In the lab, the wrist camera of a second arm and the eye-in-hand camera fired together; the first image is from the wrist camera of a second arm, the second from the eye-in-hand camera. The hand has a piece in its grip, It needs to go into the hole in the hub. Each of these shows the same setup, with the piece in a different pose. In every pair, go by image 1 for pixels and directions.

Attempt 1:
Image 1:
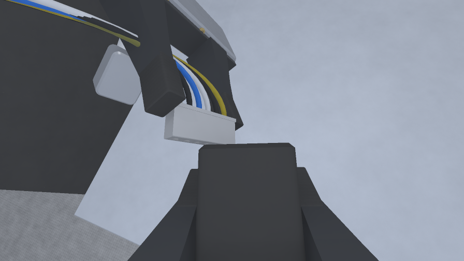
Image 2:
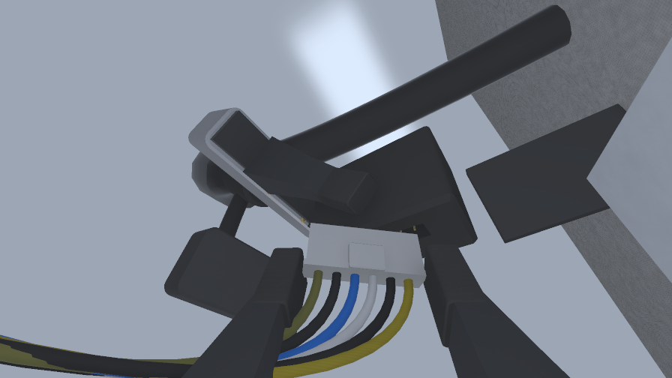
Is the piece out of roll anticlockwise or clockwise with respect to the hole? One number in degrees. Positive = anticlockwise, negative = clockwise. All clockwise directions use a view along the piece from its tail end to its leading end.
-42

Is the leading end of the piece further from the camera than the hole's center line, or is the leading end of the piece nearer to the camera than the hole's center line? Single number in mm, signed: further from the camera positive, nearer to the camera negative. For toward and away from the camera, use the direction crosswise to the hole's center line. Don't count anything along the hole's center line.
+3.0

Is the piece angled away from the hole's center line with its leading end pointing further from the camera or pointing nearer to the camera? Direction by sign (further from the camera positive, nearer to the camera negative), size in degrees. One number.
0

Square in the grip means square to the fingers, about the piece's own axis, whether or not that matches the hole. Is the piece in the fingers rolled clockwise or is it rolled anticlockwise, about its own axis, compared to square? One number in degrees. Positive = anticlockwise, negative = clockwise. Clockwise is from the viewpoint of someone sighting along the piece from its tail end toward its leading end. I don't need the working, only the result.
-13

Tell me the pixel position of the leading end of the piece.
(203, 143)

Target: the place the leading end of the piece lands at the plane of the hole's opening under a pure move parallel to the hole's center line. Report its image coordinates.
(202, 155)

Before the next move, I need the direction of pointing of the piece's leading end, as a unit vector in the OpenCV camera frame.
[0.01, 0.97, -0.26]

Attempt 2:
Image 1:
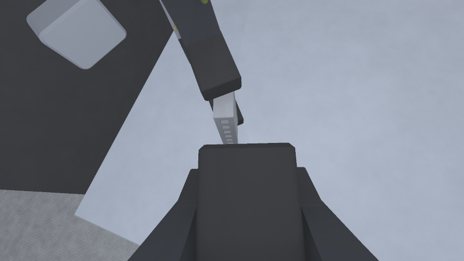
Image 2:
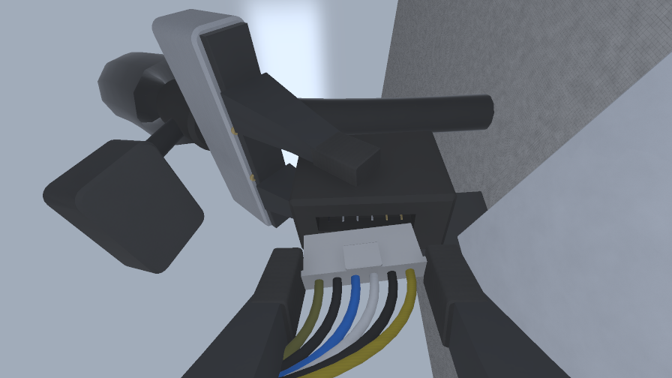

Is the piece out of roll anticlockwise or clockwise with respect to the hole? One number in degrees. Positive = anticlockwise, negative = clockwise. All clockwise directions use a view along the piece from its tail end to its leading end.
0

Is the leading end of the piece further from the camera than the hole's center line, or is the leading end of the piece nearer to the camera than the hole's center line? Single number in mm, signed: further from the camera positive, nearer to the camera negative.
-2.7

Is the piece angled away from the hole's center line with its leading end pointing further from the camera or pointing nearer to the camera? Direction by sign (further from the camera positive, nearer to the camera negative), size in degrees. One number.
-7

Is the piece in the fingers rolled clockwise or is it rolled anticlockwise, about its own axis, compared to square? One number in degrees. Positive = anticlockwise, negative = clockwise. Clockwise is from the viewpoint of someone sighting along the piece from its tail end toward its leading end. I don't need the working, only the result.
0

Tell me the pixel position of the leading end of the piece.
(227, 134)

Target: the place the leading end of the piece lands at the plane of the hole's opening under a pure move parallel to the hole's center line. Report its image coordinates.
(227, 154)

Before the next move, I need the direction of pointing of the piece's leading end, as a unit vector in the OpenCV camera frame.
[0.01, 0.93, -0.37]

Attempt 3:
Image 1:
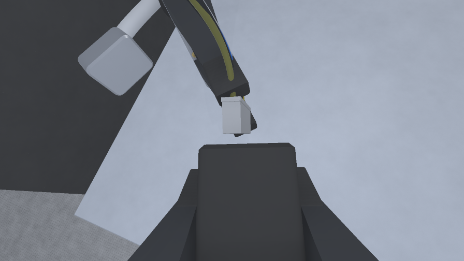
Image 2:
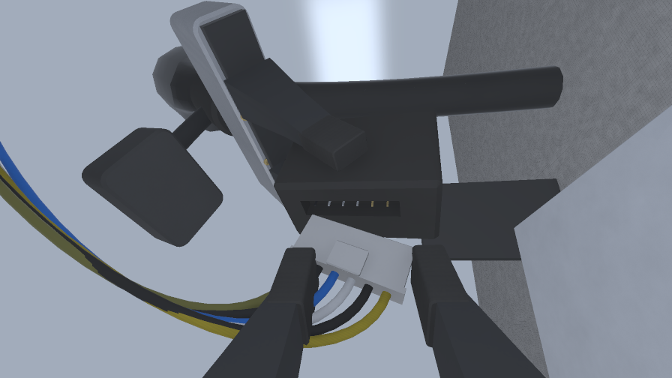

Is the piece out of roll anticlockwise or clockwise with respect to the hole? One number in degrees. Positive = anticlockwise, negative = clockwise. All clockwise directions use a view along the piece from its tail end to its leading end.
-8

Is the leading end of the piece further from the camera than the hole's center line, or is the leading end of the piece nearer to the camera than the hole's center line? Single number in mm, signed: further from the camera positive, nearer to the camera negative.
+6.3

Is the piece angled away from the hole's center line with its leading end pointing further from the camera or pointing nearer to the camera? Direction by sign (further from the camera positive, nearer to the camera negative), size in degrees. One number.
+14

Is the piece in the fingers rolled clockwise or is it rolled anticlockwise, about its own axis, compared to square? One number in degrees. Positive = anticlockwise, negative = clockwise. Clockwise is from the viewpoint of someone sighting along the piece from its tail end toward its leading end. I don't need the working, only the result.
0

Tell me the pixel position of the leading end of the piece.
(239, 133)

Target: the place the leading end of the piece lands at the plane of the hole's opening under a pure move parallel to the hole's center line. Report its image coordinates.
(239, 156)

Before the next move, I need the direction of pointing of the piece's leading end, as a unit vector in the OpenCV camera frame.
[0.02, 1.00, -0.02]
